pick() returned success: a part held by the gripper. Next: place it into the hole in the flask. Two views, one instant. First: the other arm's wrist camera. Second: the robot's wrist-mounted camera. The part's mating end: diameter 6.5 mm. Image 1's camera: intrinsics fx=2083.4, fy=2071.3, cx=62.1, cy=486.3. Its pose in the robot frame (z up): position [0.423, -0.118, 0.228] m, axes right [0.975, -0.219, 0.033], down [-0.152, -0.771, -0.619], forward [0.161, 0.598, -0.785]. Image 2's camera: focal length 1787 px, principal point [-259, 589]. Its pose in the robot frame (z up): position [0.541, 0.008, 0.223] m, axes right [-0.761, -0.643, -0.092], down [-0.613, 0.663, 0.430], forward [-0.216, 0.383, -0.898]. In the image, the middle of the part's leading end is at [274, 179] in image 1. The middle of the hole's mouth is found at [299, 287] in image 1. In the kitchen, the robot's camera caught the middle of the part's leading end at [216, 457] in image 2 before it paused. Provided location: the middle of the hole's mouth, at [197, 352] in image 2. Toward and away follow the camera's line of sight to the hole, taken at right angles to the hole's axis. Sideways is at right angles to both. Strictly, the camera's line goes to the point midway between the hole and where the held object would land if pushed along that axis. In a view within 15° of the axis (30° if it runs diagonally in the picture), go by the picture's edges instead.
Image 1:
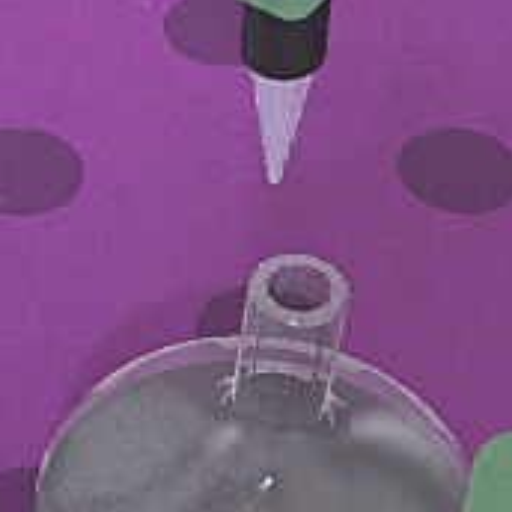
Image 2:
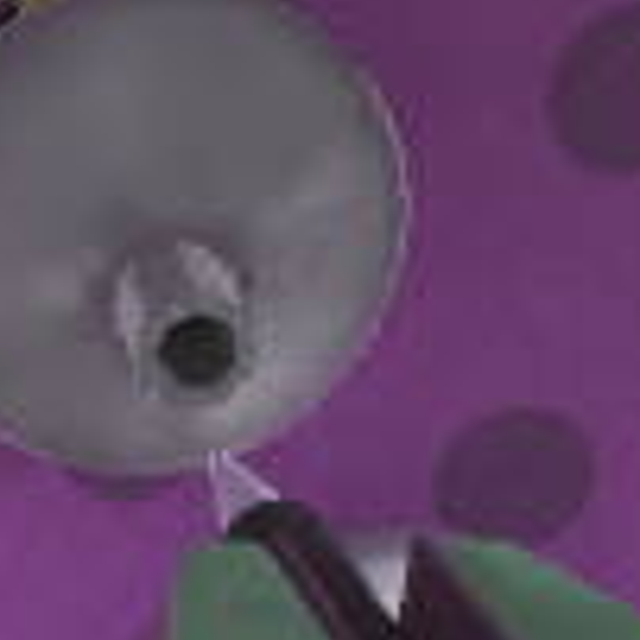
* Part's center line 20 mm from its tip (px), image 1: [284, 37]
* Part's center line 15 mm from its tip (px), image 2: [262, 531]
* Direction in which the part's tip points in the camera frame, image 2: [0.00, -0.45, 0.90]
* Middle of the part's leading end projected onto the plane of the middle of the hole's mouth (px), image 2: [194, 404]
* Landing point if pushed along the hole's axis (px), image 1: [260, 269]

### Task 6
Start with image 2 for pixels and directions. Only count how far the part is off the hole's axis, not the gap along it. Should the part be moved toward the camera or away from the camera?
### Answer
toward the camera

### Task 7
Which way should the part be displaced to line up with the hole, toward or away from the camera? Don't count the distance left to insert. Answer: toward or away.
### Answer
toward

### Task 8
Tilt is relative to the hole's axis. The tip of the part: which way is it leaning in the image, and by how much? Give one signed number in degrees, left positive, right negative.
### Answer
4°

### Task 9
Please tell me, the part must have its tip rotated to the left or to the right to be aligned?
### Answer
To the right.

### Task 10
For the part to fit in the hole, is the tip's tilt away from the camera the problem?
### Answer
No

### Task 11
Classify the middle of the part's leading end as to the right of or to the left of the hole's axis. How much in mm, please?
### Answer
Left, 1.9 mm

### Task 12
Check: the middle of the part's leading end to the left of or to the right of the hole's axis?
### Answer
Left

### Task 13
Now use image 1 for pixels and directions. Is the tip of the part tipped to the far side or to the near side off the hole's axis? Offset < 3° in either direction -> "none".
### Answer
Far side

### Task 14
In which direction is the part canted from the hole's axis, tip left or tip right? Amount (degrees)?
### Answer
Right, 3°

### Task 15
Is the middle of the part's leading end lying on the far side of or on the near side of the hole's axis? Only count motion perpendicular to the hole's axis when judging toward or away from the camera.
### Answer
Far side

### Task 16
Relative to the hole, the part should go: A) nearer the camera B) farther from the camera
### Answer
A
